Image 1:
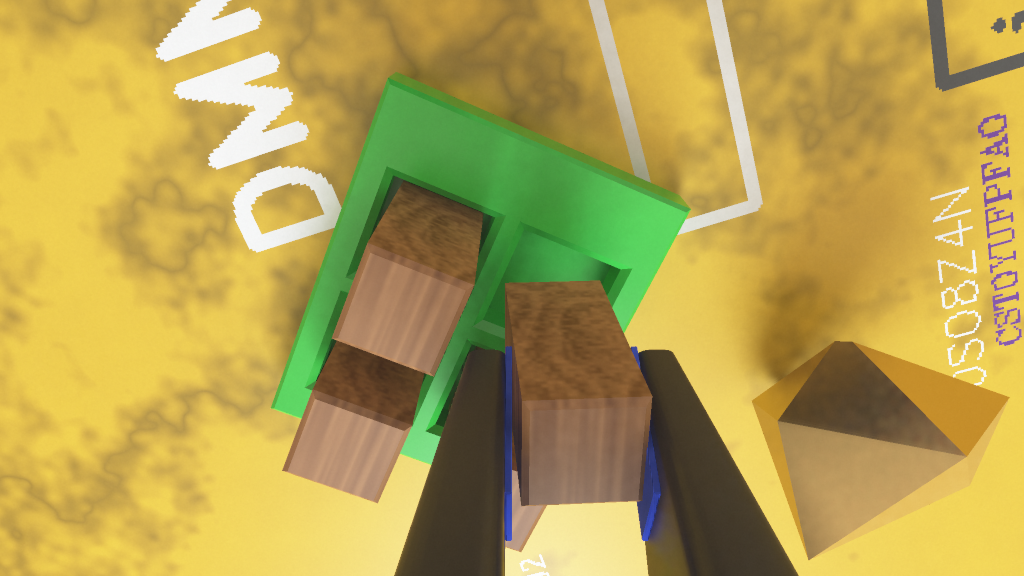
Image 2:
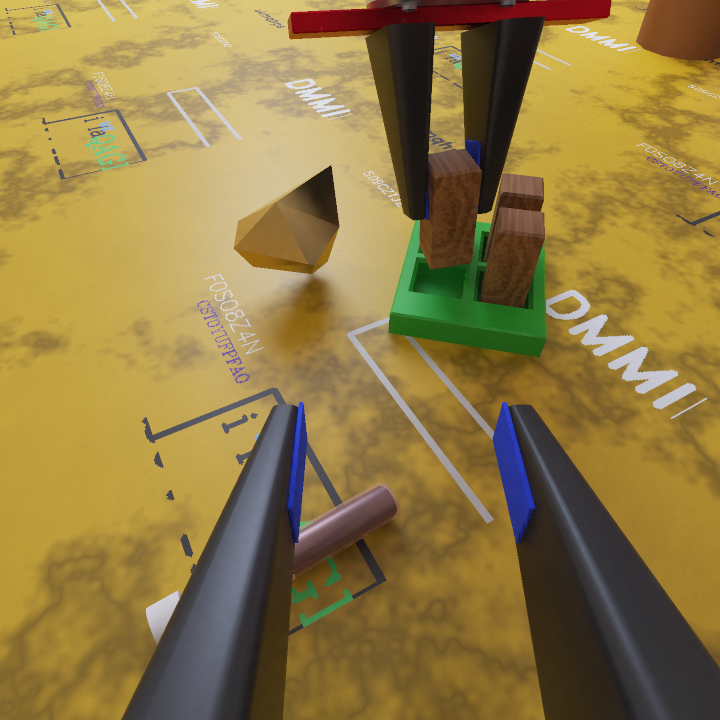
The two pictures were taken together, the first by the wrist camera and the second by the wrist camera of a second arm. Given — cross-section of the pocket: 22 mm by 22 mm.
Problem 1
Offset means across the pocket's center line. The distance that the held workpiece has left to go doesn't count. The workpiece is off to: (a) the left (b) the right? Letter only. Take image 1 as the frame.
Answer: a

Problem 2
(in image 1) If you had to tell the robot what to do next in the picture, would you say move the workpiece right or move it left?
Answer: I'd say move it right.

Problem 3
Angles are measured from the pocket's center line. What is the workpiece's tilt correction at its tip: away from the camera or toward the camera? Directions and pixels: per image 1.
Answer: The tip needs 2° away from the camera.

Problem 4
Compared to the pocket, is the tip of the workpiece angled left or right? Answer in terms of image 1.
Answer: Left.

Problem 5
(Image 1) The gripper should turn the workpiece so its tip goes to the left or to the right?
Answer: So the tip goes to the right.

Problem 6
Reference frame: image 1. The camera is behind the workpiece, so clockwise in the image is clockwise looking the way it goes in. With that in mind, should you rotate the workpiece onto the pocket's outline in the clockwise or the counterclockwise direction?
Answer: Rotate it in the clockwise direction.
